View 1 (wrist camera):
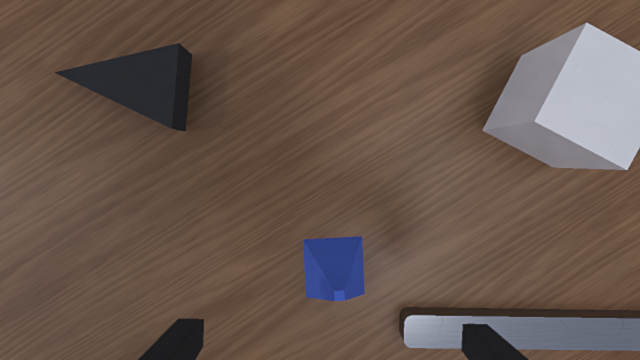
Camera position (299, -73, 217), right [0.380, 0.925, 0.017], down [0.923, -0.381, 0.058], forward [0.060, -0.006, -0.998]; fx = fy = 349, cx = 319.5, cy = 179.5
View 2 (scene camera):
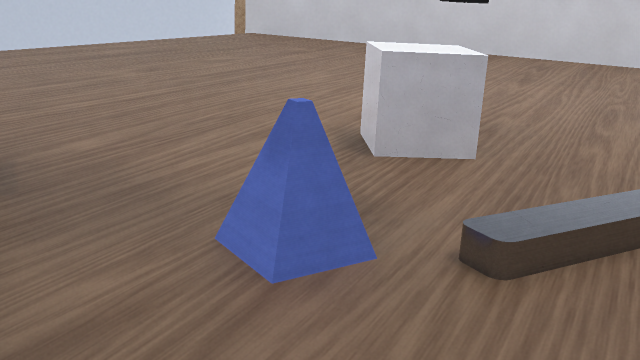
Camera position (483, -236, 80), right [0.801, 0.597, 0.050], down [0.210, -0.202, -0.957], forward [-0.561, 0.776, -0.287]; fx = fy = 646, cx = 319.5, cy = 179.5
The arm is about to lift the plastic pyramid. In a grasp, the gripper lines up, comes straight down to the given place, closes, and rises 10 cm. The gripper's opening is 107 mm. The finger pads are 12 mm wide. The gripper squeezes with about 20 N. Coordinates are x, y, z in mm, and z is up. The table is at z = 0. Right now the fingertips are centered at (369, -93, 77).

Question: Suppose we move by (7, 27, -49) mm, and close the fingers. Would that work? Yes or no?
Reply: Yes

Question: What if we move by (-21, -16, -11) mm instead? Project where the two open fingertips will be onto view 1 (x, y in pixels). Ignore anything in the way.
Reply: (158, 291) and (400, 296)

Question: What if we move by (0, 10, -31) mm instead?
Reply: (242, 294) and (455, 298)

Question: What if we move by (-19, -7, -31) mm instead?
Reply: (195, 273) and (408, 277)

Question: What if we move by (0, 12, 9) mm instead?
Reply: (226, 331) and (499, 336)

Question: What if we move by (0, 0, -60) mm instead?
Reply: (236, 281) and (418, 285)
